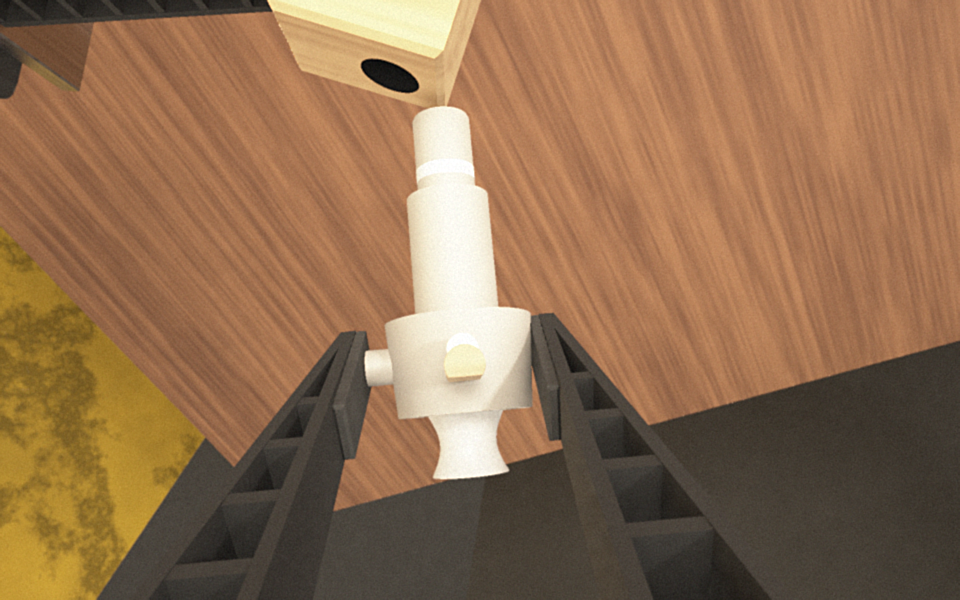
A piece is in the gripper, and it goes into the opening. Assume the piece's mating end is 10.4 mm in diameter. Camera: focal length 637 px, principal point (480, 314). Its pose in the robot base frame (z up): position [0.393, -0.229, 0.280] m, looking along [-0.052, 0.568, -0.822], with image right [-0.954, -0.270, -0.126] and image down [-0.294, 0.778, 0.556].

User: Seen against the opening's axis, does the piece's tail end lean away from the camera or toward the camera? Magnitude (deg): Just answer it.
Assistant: Toward, 7°
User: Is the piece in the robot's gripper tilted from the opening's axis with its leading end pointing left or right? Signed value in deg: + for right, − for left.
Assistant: -21
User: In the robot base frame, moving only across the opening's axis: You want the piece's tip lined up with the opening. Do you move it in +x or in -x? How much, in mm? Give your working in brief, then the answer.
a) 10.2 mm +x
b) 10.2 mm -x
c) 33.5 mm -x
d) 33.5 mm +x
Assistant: Move right ≈ -10.8 mm, along [-0.99, 0.10, -0.11]
Move away from the camera ≈ -3.6 mm, along [0.15, 0.66, -0.73]
x: -10.8 × -0.99 + -3.6 × 0.15 = 10.2 mm
=> a
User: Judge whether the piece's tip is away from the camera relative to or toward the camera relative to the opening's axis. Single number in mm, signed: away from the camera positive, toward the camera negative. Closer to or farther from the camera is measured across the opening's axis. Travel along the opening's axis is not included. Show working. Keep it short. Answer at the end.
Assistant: Leading end at (440, 119), opening at (390, 76)
Gap along the axis ≈ 2.5 mm
Pushed straight in, it lands at (444, 107)
Its miss has a component of 8.5 px away from the camera
Scale that way ≈ 2.36 px/mm
Offset = 8.5 / 2.36 = 3.6 mm
=> 3.6
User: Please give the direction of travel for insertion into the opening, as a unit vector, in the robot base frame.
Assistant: [0.00, -0.74, -0.67]
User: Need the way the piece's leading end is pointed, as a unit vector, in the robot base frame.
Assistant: [0.37, -0.65, -0.67]
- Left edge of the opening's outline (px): (360, 64)
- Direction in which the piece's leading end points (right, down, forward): [-0.09, -0.98, 0.16]
